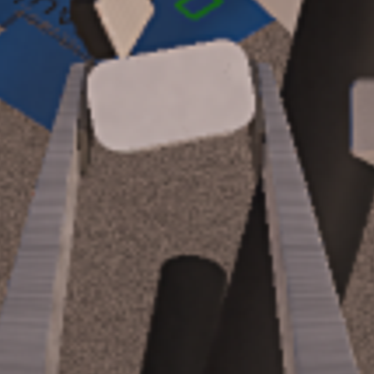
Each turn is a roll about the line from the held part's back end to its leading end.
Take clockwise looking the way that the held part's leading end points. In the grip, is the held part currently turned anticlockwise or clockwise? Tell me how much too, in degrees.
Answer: anticlockwise, 10.4 degrees
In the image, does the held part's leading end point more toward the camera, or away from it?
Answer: away
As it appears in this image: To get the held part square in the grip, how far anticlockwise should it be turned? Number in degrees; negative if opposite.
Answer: -10.4
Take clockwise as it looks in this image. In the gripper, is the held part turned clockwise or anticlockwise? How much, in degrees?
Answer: anticlockwise, 10.4 degrees
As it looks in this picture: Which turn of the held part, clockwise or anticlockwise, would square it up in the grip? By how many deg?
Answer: clockwise, 10.4 degrees
